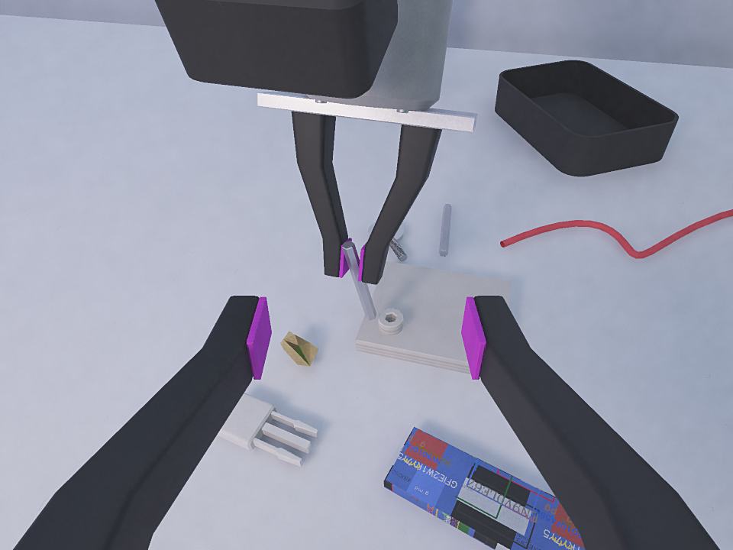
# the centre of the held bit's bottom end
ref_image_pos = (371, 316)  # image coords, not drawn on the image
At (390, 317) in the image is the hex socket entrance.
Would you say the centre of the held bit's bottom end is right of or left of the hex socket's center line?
Left

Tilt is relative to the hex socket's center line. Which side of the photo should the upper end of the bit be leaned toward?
The right.

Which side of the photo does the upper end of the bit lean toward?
The left.

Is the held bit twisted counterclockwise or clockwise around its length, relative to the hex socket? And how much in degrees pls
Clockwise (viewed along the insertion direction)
Unclear from this view: probably between 14° clockwise and 14° counterclockwise. A closer look or another angle would help.

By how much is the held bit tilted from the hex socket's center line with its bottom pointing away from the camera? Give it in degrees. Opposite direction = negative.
3

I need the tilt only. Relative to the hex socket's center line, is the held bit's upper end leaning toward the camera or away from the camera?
Toward
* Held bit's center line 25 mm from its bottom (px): (361, 286)
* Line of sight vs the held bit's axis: 40°
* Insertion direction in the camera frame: [0.05, 0.73, 0.69]
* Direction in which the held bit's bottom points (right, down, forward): [0.21, 0.67, 0.71]
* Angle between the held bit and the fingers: 29°
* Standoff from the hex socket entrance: 2 mm
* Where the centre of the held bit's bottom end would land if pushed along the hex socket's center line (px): (371, 318)
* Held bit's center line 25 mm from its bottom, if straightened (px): (369, 283)
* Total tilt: 10°
